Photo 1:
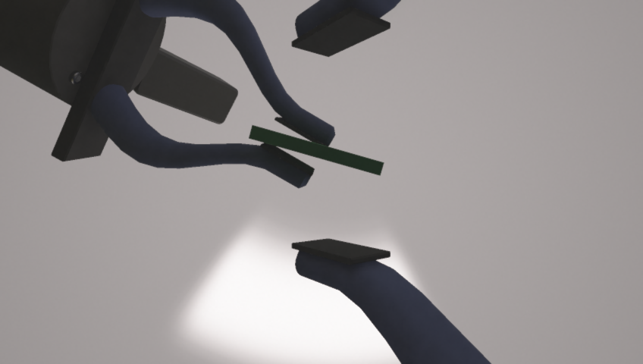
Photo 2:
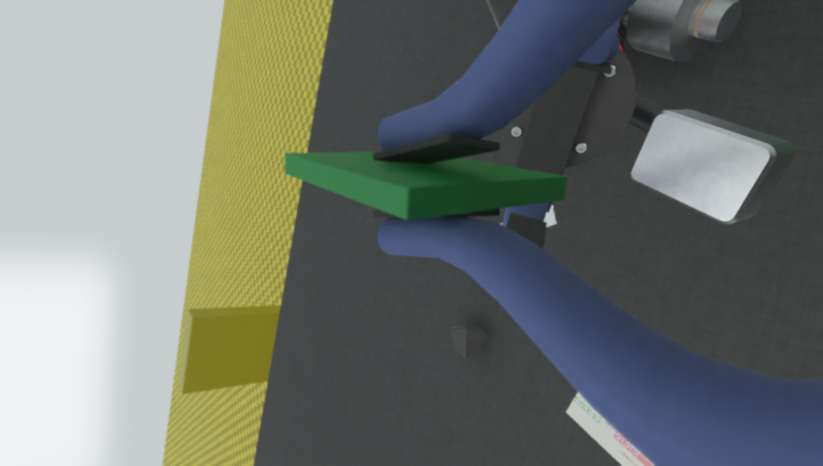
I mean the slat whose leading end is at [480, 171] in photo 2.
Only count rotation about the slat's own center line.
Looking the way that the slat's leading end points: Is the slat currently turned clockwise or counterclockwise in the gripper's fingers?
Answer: clockwise

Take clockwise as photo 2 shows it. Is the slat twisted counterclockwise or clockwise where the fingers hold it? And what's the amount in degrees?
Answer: clockwise, 14.3°

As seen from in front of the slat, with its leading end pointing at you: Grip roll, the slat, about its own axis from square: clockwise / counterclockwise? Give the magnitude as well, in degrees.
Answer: counterclockwise, 14.3°

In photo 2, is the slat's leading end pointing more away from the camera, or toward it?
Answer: away
